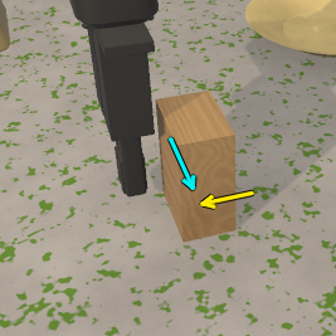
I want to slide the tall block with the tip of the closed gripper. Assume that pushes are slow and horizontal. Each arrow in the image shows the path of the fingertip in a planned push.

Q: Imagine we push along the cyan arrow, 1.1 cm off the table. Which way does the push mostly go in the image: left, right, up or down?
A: down

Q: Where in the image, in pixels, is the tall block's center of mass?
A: (196, 165)

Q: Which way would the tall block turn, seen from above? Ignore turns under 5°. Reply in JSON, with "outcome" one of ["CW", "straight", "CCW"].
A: {"outcome": "straight"}
